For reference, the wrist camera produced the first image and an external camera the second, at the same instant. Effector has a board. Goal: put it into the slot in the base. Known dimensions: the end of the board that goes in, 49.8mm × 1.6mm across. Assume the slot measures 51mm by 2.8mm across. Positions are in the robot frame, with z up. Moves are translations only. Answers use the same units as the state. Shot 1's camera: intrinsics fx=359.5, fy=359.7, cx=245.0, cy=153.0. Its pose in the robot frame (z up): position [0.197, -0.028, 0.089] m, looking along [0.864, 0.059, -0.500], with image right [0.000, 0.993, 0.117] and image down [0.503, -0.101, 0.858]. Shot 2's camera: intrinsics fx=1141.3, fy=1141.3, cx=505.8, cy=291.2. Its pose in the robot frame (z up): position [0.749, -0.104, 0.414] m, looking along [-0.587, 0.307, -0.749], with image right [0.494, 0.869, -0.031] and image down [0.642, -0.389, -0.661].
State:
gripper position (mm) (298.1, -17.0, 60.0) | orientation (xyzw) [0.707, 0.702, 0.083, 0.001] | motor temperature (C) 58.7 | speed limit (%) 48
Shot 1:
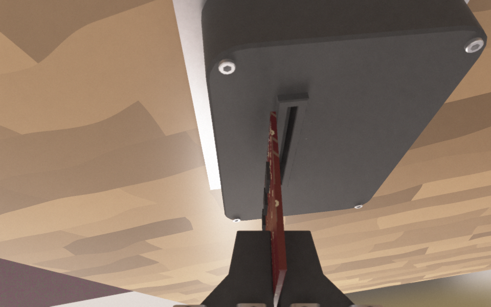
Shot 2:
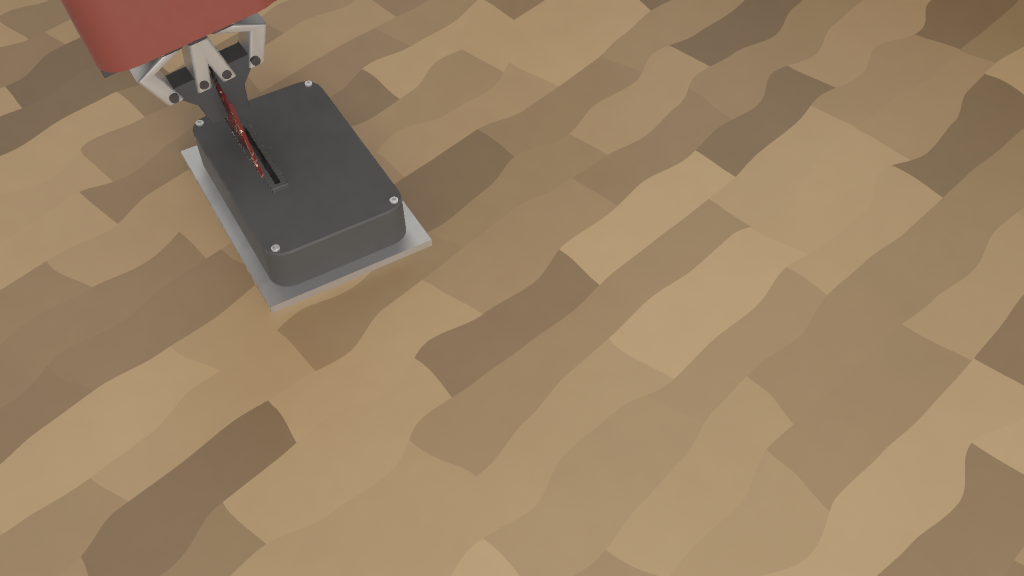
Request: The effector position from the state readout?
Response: (298.1, -17.0, 60.0)
